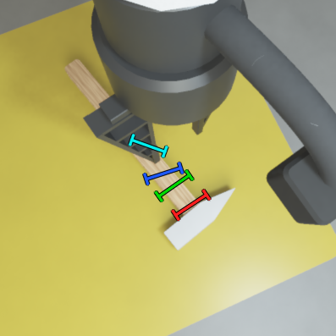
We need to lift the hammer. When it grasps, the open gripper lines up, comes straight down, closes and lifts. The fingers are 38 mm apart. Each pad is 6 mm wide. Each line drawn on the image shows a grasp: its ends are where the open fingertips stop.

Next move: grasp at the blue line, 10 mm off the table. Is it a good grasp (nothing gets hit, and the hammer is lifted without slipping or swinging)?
No
